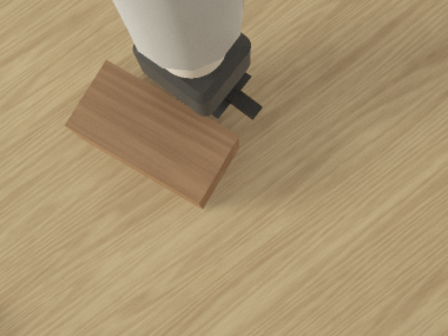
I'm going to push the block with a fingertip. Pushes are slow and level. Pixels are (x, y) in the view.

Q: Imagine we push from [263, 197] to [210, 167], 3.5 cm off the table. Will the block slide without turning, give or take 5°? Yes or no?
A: Yes
